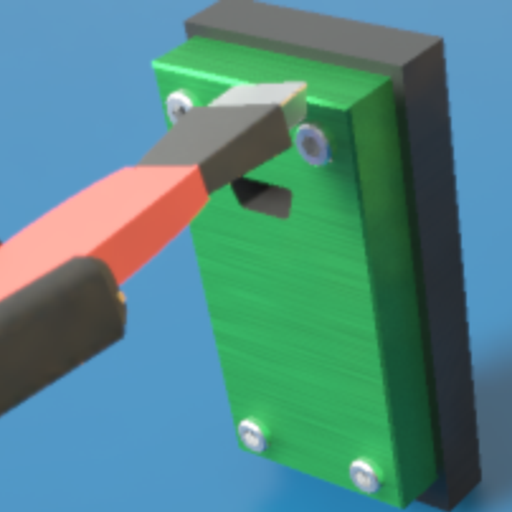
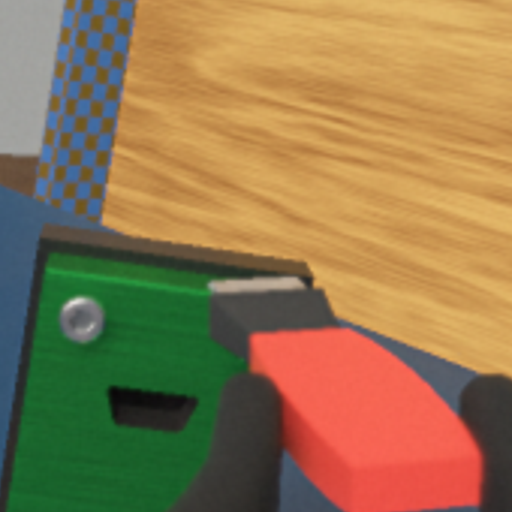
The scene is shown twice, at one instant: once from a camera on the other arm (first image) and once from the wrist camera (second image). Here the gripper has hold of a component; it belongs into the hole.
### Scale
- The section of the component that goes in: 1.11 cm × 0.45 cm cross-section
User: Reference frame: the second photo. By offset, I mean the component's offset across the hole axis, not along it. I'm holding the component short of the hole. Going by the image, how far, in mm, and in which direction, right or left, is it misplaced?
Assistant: 14.5 mm, right

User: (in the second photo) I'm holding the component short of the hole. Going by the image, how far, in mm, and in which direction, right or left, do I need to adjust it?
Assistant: 14.5 mm, left

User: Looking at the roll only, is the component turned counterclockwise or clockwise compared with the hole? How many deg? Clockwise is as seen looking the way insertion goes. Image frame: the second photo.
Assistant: counterclockwise, 10°

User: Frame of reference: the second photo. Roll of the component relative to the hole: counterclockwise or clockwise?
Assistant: counterclockwise

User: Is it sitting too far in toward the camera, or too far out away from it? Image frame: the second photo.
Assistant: Too far in toward the camera

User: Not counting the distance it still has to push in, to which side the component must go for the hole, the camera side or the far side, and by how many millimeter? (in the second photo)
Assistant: To the far side, 13.5 mm.

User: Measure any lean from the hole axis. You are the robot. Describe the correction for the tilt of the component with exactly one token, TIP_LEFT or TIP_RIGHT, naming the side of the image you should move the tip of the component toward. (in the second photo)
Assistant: TIP_RIGHT

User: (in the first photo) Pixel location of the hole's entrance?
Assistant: (261, 197)

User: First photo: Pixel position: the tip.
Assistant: (275, 100)

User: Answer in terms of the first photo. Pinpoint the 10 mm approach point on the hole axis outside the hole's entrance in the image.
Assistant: (213, 231)

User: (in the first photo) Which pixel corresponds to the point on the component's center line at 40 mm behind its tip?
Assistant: (76, 253)

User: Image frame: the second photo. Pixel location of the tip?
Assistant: (252, 296)

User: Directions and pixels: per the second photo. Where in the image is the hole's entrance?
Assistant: (150, 410)

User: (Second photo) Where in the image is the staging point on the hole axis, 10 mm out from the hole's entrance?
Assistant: (151, 438)

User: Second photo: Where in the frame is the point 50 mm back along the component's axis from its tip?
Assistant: (376, 439)

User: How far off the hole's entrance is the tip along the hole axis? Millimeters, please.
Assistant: 4.4 mm

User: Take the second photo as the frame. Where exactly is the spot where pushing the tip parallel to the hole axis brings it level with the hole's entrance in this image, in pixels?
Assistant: (250, 287)

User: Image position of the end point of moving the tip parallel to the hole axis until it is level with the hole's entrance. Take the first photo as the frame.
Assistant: (297, 86)

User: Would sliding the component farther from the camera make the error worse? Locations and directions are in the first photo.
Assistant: No
